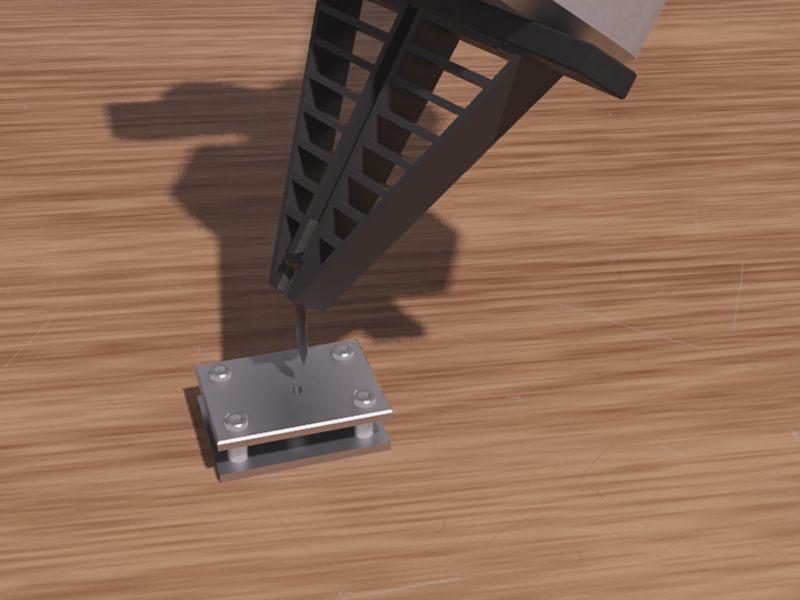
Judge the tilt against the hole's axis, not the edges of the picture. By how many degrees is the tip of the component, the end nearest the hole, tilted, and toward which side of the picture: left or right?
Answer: 2° to the right

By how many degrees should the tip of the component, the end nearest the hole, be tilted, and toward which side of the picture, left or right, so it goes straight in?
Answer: 2° to the left

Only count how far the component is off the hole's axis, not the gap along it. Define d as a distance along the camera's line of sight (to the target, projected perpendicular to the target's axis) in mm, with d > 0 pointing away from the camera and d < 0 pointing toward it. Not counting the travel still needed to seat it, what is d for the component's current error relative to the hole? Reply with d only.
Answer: 0.9

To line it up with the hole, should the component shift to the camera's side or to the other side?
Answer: the camera's side

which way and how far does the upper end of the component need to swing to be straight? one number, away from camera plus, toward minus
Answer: -4°

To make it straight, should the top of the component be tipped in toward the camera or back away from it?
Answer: It should be tipped 4 degrees in toward the camera.

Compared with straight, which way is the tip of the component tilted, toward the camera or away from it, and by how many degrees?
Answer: Toward the camera, 4°

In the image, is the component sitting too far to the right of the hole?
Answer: Yes

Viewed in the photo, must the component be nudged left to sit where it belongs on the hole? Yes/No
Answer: Yes

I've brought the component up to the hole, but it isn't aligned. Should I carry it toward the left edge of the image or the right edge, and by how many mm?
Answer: The left edge, 1.6 mm
